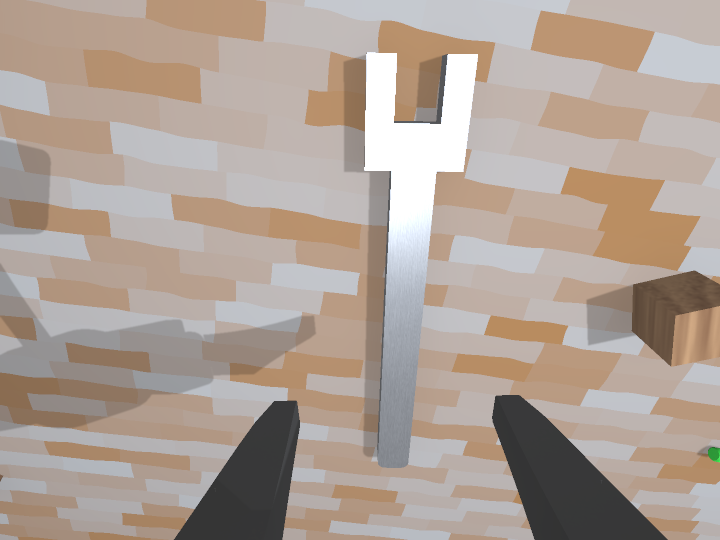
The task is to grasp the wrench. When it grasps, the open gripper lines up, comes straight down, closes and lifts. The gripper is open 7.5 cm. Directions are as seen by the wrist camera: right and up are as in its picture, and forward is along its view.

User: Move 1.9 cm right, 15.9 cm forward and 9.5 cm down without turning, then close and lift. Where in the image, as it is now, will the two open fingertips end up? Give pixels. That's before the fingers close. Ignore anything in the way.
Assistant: (353, 459) and (448, 456)

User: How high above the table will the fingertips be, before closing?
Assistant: 0.5 cm

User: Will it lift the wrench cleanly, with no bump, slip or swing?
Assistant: No

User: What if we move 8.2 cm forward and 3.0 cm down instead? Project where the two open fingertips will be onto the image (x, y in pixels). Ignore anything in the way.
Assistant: (320, 412) and (446, 409)

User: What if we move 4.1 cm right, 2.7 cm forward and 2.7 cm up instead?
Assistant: (398, 330) and (564, 326)
